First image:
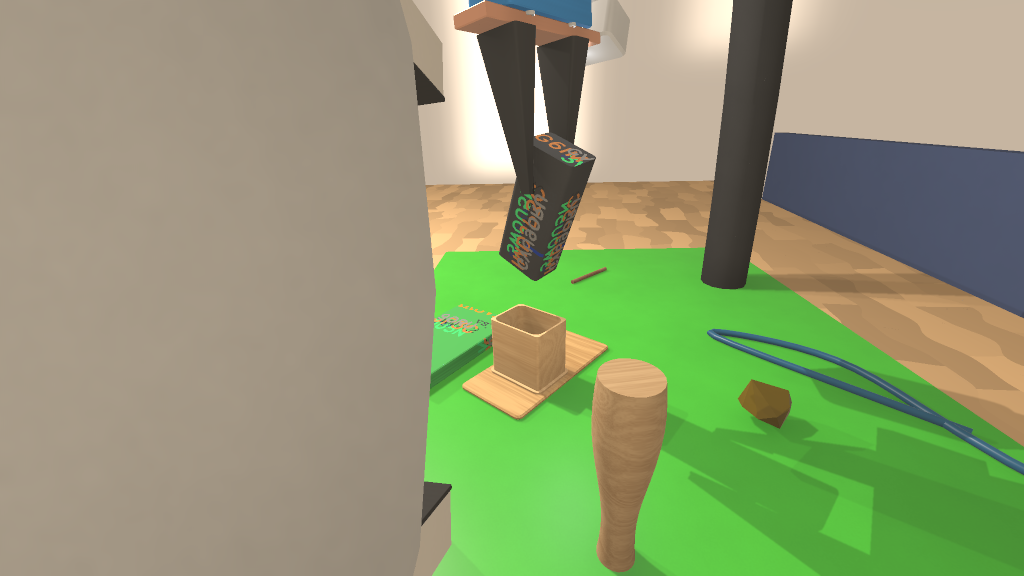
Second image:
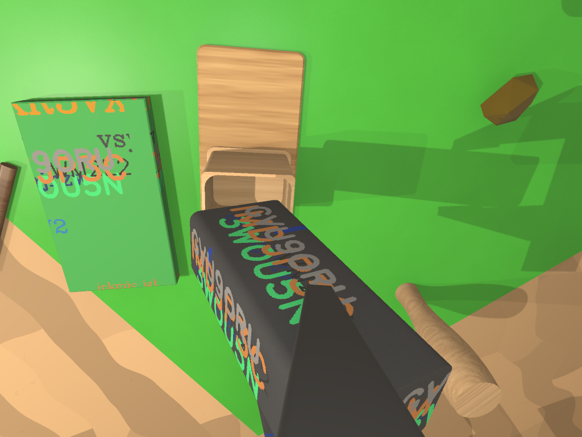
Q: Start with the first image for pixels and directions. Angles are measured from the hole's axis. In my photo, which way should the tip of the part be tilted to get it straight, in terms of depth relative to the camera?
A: Toward the camera

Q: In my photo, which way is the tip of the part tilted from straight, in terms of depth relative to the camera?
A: Away from the camera

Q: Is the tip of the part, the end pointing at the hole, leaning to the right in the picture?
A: No

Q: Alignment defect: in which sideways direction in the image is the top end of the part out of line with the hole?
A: Right

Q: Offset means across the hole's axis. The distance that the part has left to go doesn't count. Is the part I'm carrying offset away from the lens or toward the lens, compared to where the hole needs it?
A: It's offset away from the lens.

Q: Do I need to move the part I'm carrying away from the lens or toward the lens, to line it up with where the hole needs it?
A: I need to move it toward the lens.
